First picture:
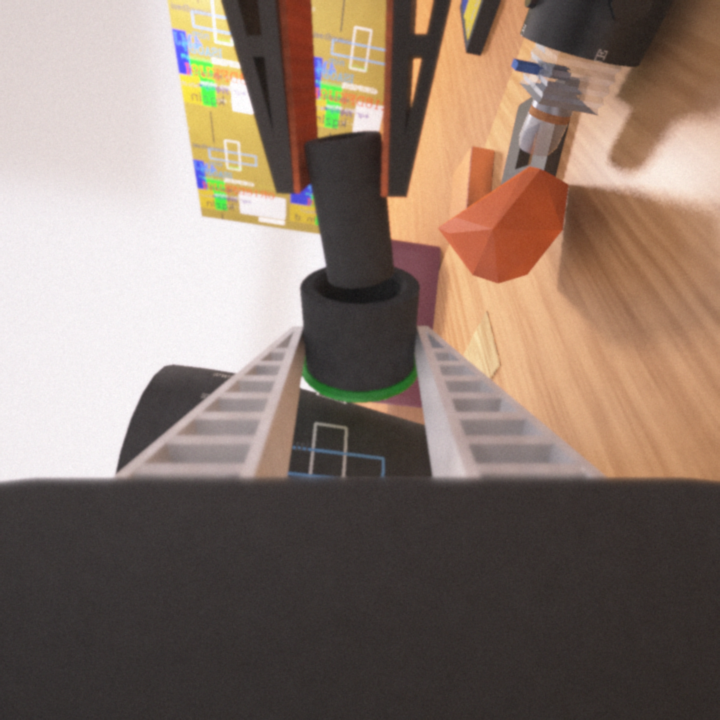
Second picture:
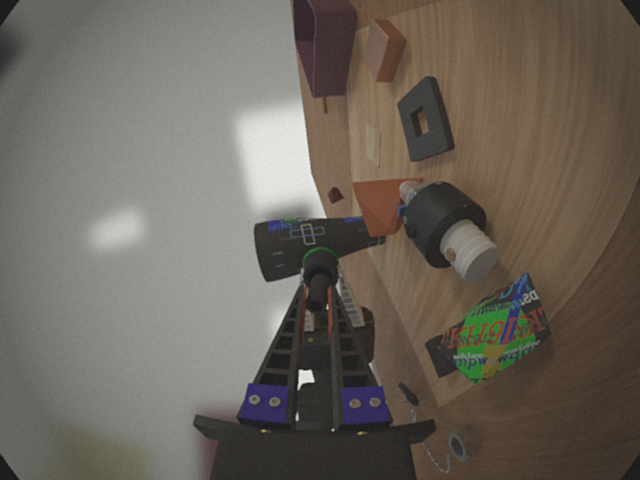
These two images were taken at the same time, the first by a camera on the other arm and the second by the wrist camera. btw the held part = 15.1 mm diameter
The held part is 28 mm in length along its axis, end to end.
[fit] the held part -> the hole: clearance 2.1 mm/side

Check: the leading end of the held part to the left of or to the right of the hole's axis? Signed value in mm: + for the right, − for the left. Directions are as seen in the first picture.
0.3
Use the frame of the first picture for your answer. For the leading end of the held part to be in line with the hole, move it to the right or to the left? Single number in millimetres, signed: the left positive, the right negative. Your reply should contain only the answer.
0.3
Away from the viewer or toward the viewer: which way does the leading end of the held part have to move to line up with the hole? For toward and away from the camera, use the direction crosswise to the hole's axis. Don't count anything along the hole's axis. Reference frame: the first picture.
Away
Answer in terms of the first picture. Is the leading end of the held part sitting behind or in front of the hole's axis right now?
In front
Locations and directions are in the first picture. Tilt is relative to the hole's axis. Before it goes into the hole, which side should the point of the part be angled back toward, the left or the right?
It should be angled back toward the left.
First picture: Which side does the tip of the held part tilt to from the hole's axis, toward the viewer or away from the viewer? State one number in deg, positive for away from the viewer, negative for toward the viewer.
-1
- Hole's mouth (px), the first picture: (359, 283)
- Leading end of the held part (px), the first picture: (361, 274)
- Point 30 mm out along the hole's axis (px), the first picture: (359, 139)
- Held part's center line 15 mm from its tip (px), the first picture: (351, 206)
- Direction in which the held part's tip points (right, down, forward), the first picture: [0.13, 0.83, 0.54]
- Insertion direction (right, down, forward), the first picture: [0.00, 0.83, 0.55]
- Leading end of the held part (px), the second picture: (321, 282)
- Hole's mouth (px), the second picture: (320, 278)
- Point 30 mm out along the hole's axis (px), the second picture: (320, 304)
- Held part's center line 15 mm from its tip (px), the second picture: (318, 294)
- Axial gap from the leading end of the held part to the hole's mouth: 2.8 mm
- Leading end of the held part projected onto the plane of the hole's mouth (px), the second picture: (321, 280)
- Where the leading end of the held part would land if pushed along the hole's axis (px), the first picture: (361, 285)
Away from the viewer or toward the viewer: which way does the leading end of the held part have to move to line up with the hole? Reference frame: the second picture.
Toward
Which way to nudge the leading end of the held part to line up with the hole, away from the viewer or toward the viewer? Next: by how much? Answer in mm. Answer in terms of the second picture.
1.2 mm toward
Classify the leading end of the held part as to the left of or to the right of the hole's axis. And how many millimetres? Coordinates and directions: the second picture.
0.4 mm right
